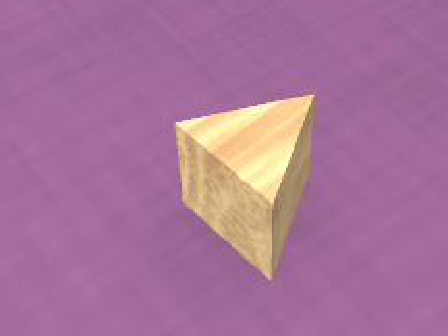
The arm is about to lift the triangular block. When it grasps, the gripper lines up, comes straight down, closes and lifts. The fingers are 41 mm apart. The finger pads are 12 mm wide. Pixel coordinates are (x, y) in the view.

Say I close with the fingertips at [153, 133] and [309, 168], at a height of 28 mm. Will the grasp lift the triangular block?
Yes
